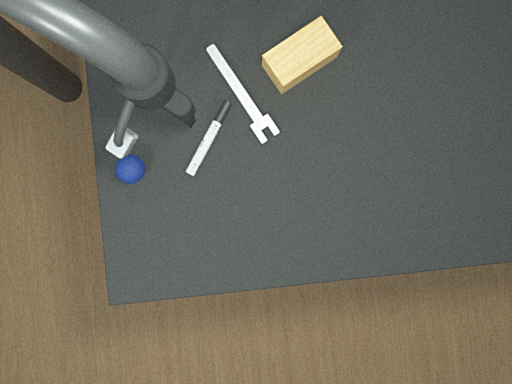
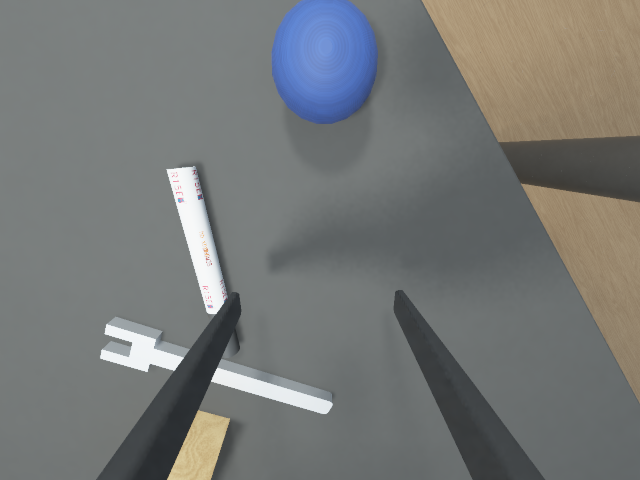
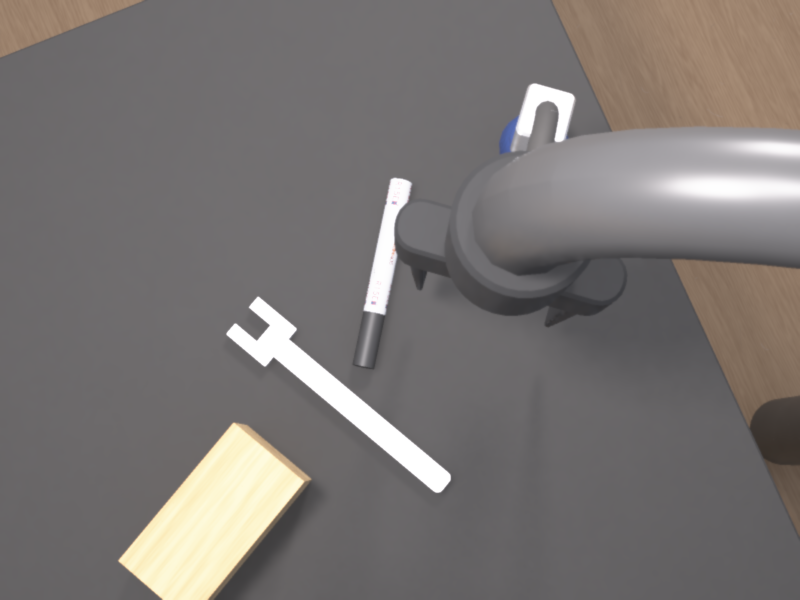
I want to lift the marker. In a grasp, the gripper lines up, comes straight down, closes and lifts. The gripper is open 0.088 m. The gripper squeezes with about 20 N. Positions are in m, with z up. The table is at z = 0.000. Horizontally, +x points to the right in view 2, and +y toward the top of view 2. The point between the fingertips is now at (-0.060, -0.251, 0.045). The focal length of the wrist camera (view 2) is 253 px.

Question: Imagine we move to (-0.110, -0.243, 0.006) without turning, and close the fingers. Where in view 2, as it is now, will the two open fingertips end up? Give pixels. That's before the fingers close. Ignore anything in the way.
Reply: (182, 262) and (308, 261)

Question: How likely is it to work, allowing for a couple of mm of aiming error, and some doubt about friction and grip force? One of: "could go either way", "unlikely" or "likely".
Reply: likely

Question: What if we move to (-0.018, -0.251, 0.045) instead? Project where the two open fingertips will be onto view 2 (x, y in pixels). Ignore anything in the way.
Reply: (313, 301) and (466, 299)

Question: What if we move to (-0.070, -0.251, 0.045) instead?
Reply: (221, 302) and (376, 300)

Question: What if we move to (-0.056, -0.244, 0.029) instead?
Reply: (252, 278) and (394, 276)

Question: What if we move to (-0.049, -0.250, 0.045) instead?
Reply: (258, 301) and (412, 299)

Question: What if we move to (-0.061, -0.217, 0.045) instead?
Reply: (231, 245) and (399, 244)

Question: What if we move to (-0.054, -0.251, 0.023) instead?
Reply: (259, 283) and (393, 281)
